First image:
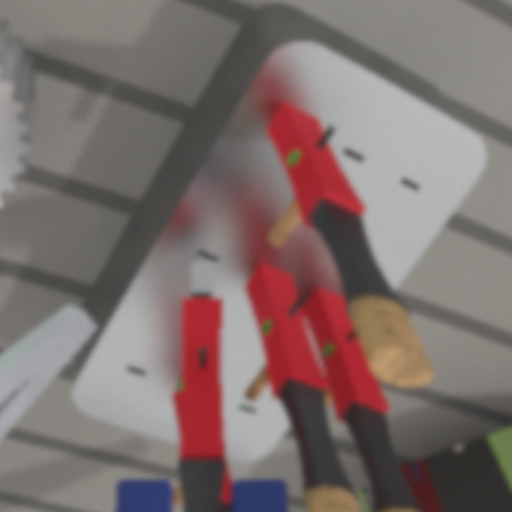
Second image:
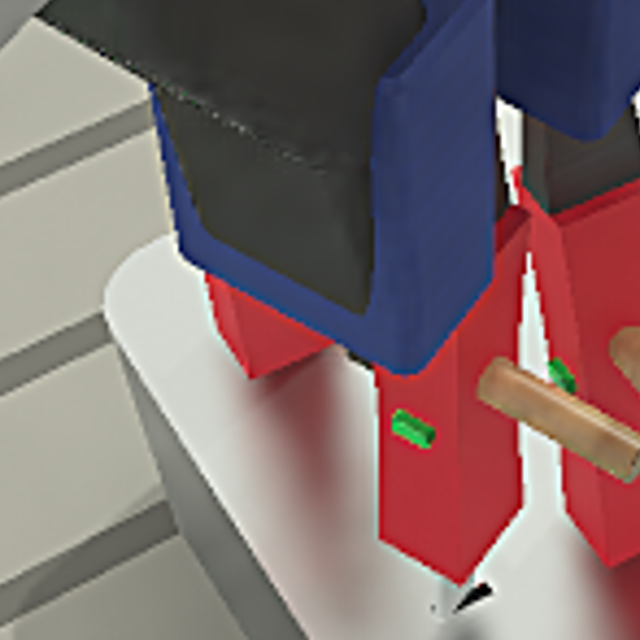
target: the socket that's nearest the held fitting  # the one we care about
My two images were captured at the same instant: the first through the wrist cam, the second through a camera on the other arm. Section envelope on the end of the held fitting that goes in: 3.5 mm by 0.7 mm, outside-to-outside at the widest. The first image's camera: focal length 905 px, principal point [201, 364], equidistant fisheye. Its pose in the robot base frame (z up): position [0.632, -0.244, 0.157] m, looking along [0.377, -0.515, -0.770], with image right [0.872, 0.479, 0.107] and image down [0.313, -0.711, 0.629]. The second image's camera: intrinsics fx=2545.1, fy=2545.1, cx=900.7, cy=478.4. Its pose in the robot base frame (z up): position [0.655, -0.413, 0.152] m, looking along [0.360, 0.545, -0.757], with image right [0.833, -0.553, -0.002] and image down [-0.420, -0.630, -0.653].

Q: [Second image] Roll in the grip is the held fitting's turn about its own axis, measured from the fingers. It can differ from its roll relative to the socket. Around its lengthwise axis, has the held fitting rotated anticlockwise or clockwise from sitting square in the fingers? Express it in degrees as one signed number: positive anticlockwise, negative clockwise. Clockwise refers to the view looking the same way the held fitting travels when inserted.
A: -1.5
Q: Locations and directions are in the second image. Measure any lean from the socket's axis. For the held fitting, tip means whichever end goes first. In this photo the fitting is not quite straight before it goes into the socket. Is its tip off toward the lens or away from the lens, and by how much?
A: Away from the lens, 12.9°
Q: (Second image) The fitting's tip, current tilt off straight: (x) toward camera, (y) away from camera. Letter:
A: y
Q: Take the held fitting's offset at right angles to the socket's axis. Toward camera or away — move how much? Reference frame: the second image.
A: 1.3 mm away from the camera.
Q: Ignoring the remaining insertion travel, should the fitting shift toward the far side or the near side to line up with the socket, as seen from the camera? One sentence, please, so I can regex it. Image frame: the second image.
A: It should shift toward the far side.
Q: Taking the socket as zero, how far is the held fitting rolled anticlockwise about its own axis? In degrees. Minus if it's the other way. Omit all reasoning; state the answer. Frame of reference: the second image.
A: 28.0
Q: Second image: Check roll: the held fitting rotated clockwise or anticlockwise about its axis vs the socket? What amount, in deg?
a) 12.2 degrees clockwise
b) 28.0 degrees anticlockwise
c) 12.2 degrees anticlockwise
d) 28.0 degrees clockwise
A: b
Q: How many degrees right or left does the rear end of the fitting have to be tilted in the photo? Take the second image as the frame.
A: 4.8° left.
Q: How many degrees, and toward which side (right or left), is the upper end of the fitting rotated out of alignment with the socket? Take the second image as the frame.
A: 4.8° to the right
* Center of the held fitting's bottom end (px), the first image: [201, 263]
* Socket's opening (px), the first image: [208, 256]
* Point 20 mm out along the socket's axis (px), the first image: [222, 323]
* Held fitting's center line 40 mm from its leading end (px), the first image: [202, 456]
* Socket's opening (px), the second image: [462, 599]
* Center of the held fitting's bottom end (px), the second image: [454, 602]
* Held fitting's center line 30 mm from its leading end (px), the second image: [447, 354]
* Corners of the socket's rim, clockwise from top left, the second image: [431, 607], [485, 580], [493, 592], [439, 618]
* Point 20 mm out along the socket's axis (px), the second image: [418, 390]
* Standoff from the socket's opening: 1.4 mm
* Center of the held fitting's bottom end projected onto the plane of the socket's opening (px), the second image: [457, 616]
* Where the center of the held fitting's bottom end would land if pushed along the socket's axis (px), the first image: [201, 259]
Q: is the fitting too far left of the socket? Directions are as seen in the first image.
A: yes
